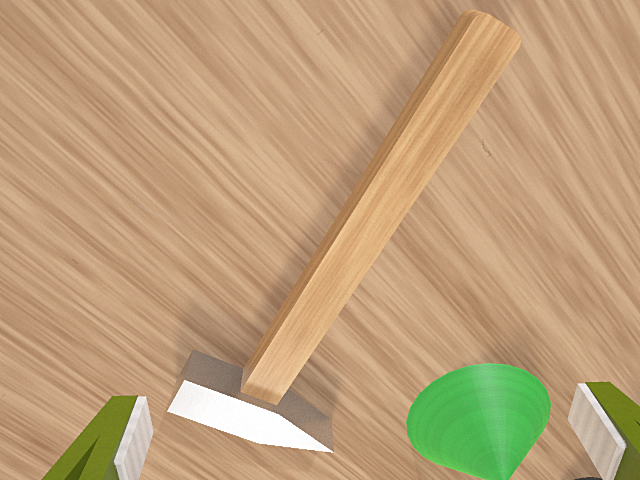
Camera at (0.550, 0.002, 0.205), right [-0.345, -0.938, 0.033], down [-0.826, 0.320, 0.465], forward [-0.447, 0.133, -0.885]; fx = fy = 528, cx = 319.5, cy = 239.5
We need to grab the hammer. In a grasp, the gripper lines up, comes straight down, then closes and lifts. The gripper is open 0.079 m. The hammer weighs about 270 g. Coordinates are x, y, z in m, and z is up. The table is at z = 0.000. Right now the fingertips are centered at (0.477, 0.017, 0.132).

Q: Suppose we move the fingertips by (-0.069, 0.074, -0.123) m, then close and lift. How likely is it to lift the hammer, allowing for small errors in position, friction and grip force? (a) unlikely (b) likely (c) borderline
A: c

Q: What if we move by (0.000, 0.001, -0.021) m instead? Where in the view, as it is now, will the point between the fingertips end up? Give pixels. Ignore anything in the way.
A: (350, 336)

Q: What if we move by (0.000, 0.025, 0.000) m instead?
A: (241, 442)

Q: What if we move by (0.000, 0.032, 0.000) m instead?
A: (209, 451)

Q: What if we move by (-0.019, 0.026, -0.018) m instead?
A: (275, 436)
